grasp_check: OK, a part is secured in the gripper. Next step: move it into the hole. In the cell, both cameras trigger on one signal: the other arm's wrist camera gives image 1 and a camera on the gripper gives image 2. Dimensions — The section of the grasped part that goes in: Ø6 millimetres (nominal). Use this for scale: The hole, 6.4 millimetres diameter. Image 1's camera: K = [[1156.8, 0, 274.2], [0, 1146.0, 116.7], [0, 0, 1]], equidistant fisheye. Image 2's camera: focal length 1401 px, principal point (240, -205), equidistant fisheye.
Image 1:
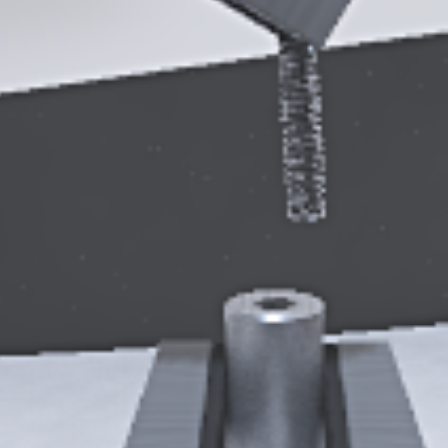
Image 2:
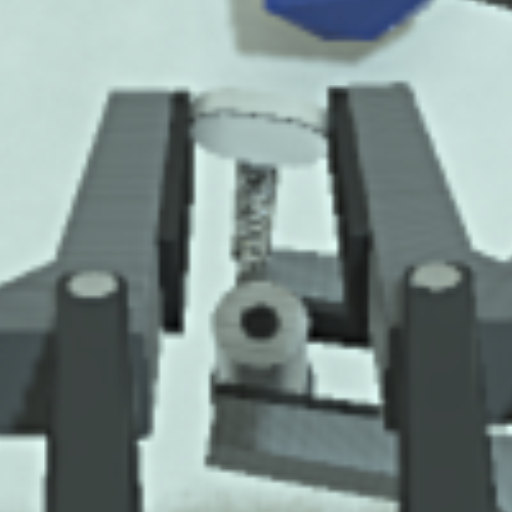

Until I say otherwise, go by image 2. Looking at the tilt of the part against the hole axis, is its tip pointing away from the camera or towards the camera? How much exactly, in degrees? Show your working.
Tip at (250, 253)
30 mm back along its center line: (258, 162)
If it were straight, that would be at (246, 148)
The difference has a component of 14.5 px towards the camera
At about 6.29 px/mm, that's 14.5 / 6.29 = 2.3 mm
Its back end leans asin(2.3 / 30) = 4° that way, so its tip points away from the camera
Final answer: Away, 4 degrees
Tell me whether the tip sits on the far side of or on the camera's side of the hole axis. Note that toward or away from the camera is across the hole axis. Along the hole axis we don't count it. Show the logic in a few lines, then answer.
Image 2: tip at (250, 253), hole at (260, 321)
Image 1: tip at (307, 214), hole at (274, 303)
Let g be the gap along the axis, d the offset away from image 2's camera, and s the offset to the right in image 2
s ≈ -1.1 mm
In image 2 it looks 10.5 mm out along the axis: 0.43 g + 0.9 d + 0.01 s = 10.5
In image 1 it looks 13.5 mm out along the axis: 0.96 g + 0.05 d - 0.28 s = 13.5
Solving: g = 13.5 mm, d = 5.2 mm
Final answer: Far side
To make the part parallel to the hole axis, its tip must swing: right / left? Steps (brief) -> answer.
Tip at (250, 253)
30 mm back along its center line: (258, 162)
If it were straight, that would be at (246, 148)
The difference has a component of 11.6 px right
At about 7.51 px/mm, that's 11.6 / 7.51 = 1.5 mm
Its back end leans asin(1.5 / 30) = 3° that way, so its tip points left
Final answer: Right
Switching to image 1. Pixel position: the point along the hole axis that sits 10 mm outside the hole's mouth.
(274, 240)
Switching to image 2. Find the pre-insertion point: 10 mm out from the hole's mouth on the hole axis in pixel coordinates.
(259, 293)
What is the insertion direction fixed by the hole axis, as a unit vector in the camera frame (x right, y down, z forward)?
[0.02, 0.73, 0.68]
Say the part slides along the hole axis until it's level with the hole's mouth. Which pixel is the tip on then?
(251, 292)
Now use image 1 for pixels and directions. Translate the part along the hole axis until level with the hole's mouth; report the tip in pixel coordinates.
(307, 299)
